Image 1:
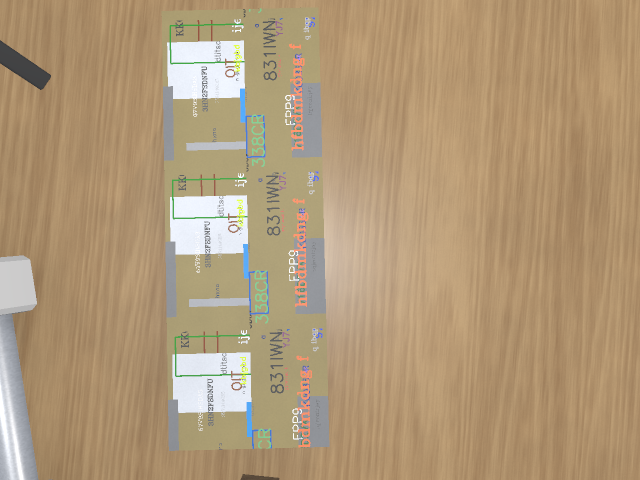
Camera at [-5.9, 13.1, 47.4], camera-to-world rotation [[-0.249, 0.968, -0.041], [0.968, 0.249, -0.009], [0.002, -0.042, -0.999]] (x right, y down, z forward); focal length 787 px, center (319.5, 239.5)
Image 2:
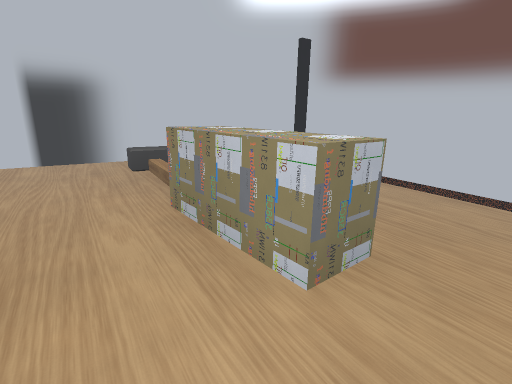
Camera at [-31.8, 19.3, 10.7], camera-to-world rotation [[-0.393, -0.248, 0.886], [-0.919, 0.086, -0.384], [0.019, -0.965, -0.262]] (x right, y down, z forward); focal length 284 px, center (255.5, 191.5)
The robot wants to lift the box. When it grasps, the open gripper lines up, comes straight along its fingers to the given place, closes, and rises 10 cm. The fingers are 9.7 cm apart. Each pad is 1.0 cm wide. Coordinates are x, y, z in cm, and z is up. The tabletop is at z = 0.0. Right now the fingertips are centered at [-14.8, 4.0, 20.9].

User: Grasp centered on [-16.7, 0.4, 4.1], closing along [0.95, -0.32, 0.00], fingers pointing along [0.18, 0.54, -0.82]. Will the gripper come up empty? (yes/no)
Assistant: yes
